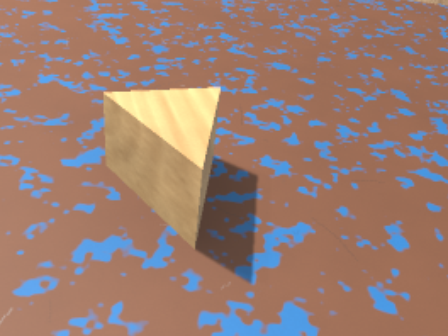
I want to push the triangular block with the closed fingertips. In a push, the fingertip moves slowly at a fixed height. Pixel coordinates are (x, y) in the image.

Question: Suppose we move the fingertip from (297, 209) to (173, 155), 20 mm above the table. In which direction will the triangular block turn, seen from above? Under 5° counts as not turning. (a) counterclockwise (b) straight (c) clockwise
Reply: c
